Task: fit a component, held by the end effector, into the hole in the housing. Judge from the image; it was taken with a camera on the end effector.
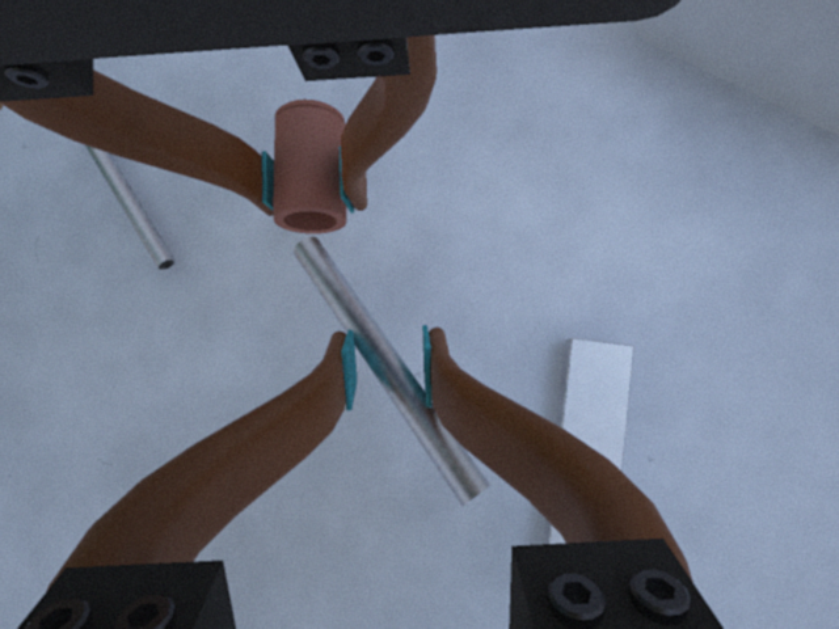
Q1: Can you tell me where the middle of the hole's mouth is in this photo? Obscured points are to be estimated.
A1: [310, 221]
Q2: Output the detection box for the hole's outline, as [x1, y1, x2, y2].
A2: [283, 211, 337, 230]
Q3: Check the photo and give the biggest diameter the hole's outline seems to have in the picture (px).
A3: 54
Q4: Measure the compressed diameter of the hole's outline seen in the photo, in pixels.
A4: 19
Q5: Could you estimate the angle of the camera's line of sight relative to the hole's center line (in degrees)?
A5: 69
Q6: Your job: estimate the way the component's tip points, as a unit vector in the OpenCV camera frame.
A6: [-0.56, -0.76, 0.33]
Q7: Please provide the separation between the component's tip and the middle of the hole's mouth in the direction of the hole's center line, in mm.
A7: 10.5
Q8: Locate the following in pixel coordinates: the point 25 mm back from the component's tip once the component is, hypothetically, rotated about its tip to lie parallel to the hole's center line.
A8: [306, 335]
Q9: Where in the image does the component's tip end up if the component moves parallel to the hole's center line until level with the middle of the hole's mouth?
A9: [306, 211]
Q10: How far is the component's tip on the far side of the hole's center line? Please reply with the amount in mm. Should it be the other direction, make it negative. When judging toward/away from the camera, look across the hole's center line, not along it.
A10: -7.6
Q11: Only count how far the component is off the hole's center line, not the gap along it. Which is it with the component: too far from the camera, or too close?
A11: Too close to the camera, 7.6 mm.
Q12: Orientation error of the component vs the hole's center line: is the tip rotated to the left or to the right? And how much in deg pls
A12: 29° left
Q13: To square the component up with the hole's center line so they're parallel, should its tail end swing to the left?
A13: yes
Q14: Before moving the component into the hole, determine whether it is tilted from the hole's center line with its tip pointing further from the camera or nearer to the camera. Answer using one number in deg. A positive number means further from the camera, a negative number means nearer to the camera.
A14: 19
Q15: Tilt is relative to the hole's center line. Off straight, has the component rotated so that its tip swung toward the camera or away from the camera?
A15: Away from the camera
